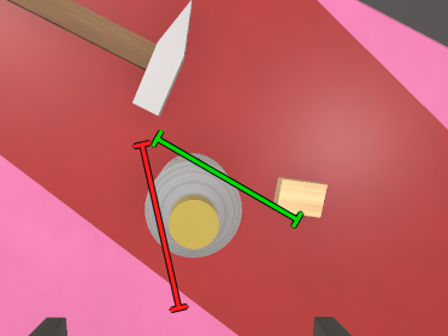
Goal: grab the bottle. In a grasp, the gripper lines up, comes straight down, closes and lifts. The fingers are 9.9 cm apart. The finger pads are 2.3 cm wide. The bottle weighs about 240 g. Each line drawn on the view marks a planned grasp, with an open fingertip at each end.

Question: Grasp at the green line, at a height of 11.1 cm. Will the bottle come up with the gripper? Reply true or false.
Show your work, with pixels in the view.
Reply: Open fingertips: [157, 138] and [297, 219]
Way in: clear.
The fingers overlap it by 0.2 cm from their tips.
They meet a corner or a slope.
That's too steep for friction to hold.
Answer: false
